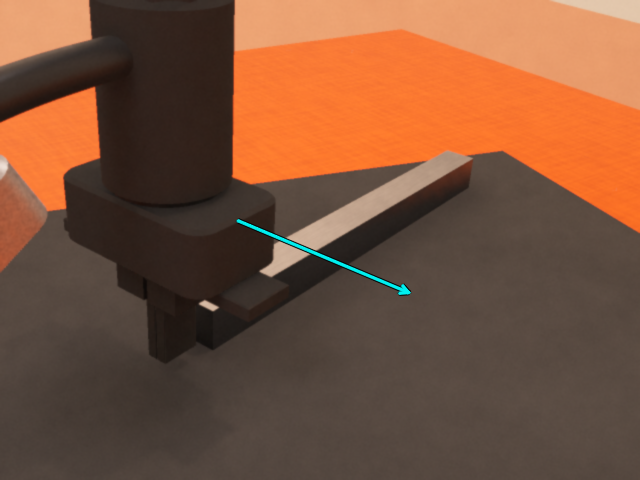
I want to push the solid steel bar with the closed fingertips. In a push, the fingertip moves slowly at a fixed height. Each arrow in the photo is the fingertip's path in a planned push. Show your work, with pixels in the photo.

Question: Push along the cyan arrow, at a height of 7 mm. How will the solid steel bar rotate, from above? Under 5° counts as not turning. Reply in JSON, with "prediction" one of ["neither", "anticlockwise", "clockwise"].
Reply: Center of mass: (353, 230)
Path: (238, 220) to (408, 292)
Looking along the push, its line passes 29 mm right of the center of mass.
Pushing on the right turns it counterclockwise.
Answer: {"prediction": "anticlockwise"}
